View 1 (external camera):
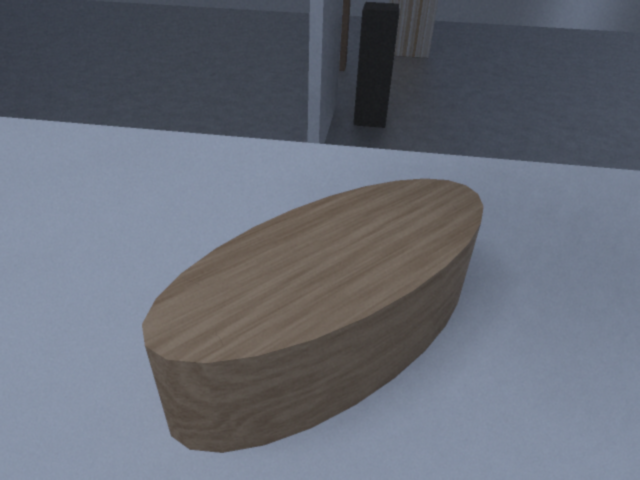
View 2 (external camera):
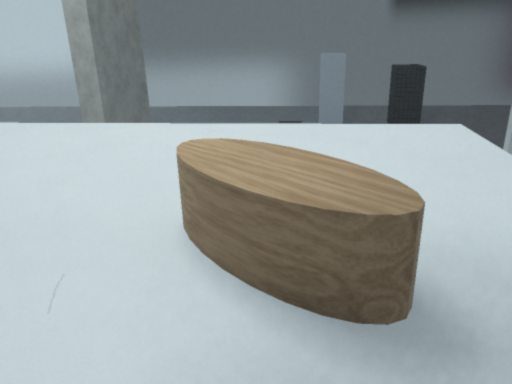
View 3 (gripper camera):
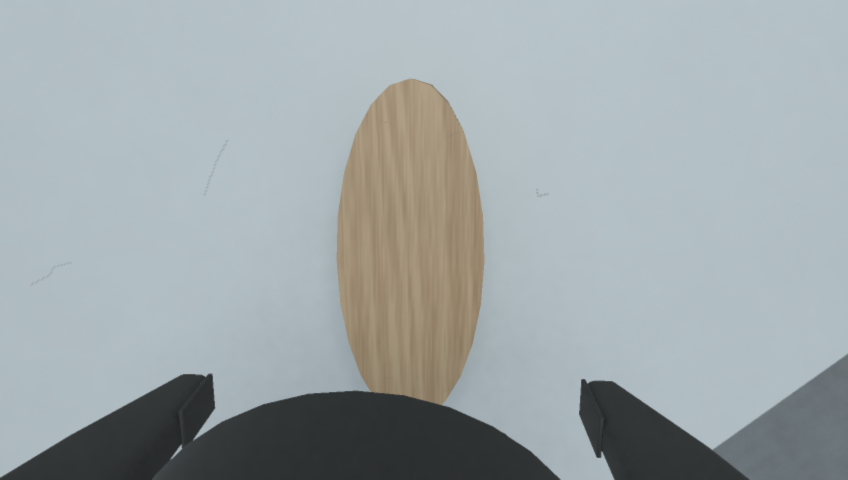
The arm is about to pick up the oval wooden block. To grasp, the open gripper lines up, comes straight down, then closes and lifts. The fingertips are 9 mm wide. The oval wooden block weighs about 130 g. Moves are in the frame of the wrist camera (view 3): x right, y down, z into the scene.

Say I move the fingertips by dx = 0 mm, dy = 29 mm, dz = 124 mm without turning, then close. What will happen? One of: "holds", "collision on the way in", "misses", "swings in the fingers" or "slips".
slips
